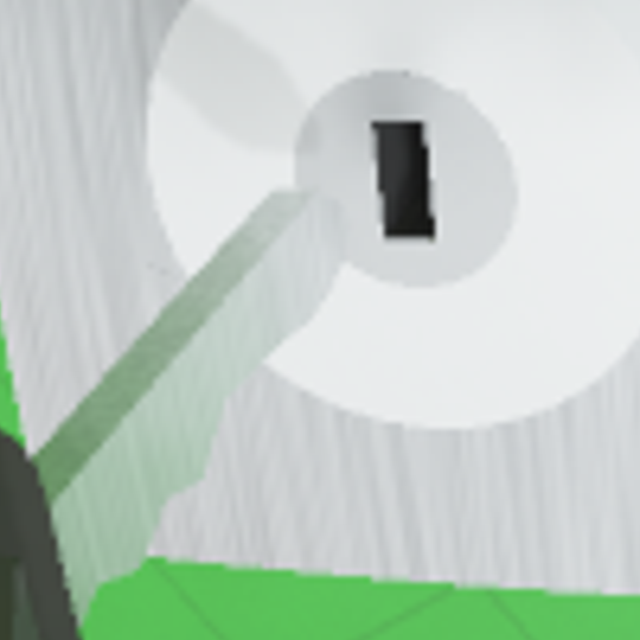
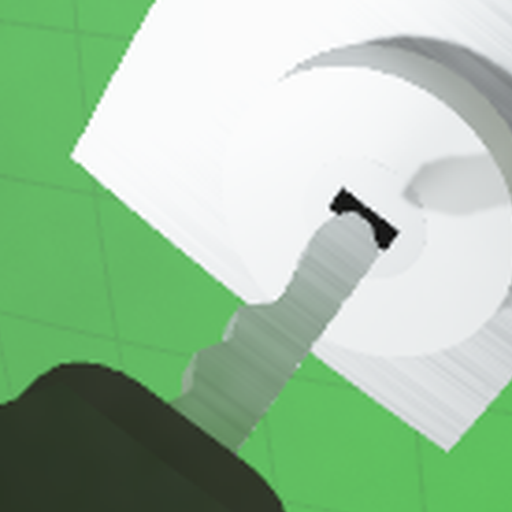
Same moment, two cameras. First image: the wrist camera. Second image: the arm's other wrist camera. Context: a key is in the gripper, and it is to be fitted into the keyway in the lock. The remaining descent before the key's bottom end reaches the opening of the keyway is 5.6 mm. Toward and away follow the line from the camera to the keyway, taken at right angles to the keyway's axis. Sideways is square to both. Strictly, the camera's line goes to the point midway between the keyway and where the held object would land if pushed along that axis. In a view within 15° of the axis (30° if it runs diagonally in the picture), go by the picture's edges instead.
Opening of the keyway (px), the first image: [404, 181]
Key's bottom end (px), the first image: [325, 223]
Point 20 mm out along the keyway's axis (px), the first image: [282, 357]
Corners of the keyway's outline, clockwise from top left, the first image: [372, 119], [425, 121], [436, 241], [384, 238]
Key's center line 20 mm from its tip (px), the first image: [168, 414]
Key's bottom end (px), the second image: [355, 227]
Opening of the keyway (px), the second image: [363, 219]
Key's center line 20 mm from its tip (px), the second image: [265, 339]
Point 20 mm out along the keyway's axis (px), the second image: [276, 329]
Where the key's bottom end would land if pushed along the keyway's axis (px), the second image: [377, 200]
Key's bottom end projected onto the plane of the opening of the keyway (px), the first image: [358, 179]
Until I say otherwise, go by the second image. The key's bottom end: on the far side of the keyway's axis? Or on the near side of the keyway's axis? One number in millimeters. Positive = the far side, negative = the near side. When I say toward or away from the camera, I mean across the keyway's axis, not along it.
-2.6
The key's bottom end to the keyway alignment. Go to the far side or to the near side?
Far side
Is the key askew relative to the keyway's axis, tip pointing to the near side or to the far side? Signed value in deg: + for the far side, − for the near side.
2
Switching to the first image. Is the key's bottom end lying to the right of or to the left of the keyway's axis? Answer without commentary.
Left
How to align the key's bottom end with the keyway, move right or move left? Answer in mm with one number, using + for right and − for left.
2.6
